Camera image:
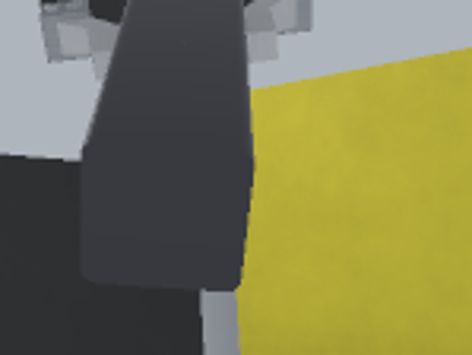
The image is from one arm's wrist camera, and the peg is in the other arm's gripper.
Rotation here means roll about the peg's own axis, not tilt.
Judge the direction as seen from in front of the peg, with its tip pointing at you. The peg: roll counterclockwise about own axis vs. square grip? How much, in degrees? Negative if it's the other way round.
-9
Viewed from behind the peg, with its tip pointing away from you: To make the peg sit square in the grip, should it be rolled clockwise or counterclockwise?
clockwise
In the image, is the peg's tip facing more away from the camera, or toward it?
toward
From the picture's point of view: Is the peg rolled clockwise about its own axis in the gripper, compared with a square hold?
yes
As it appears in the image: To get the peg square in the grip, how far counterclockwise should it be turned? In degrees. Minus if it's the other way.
9
